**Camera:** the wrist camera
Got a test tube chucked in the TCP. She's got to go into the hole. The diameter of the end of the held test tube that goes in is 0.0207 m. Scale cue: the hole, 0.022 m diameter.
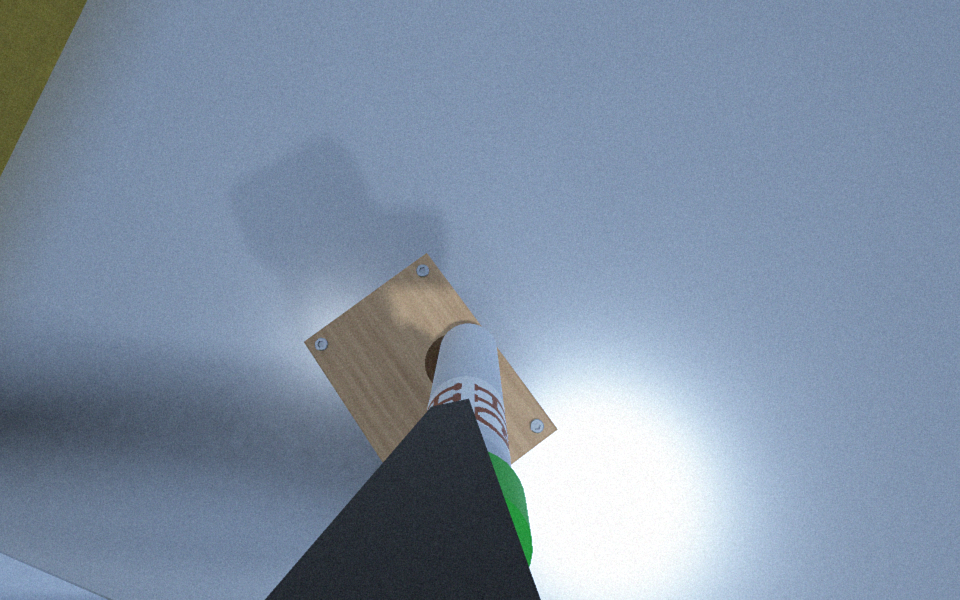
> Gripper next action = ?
Tilt the test tube's tail end 4° left and 24° up in the image, pivoting on its tip. Shift the test tube 6.0 mm left and 4.0 mm down in the image. Then push it straight in.
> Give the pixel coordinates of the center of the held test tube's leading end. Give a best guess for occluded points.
[468, 350]
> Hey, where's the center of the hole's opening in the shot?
[453, 362]
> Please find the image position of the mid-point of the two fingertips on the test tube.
[467, 470]
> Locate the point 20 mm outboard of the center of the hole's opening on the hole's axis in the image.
[446, 357]
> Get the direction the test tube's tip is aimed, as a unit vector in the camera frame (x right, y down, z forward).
[0.00, -0.21, 0.98]
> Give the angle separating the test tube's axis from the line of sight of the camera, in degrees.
17°
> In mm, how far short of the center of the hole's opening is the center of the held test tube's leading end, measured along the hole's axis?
Hard to tell when looking along the axis: roughly 1 to 23 mm. A look from the side would settle it.
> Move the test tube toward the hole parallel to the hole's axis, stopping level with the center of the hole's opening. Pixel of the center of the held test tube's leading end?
[469, 351]
